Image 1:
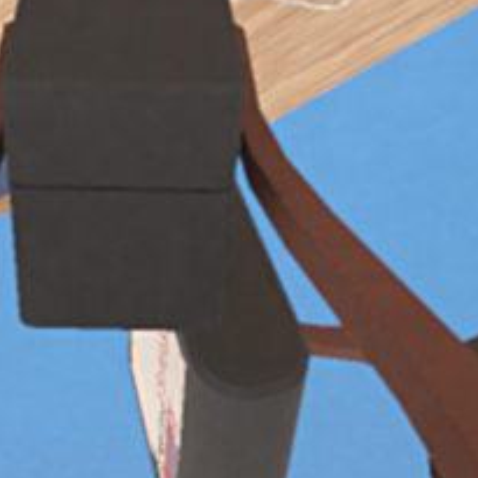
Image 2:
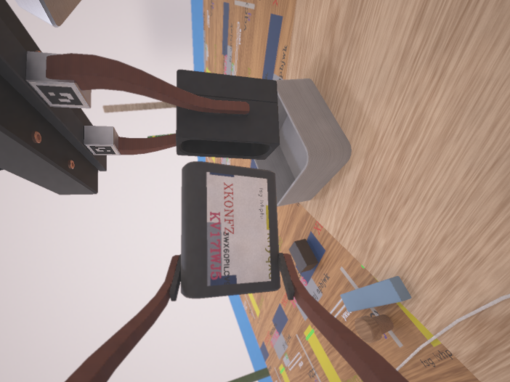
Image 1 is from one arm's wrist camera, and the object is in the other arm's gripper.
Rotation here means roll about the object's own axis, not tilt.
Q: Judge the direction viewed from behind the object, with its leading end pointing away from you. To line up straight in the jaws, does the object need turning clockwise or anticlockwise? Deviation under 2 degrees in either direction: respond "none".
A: anticlockwise
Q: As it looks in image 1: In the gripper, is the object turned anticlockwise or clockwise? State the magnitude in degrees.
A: anticlockwise, 25 degrees
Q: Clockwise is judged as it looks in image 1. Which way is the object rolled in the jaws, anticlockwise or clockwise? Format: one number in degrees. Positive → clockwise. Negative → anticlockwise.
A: -25
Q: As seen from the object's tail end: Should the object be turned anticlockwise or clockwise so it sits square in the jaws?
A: anticlockwise
